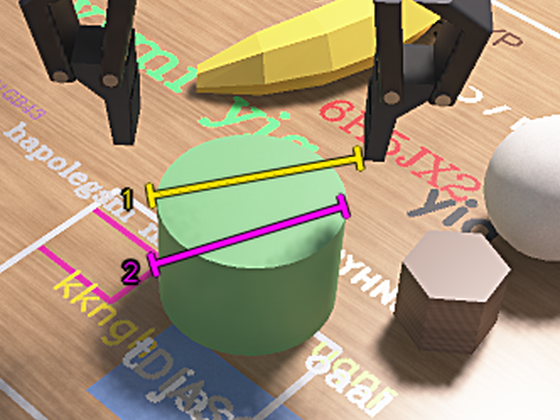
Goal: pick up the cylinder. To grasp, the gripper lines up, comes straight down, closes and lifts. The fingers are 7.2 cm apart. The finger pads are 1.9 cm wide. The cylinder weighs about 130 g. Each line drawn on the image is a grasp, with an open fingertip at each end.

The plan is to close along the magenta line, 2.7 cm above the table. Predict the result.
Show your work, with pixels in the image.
Open fingertips: [153, 264] and [343, 206]
Way in: clear.
The fingers overlap it by 1.8 cm from their tips.
Width at the pads: 6.3 cm
Once gripped, the pads press on it head-on.
Weight: about 130 g
Center of mass: [249, 244], 0.0 cm horizontally from the middle of where it's gripped
The pads can hold that.
Answer: It's held firmly, and lifts cleanly.
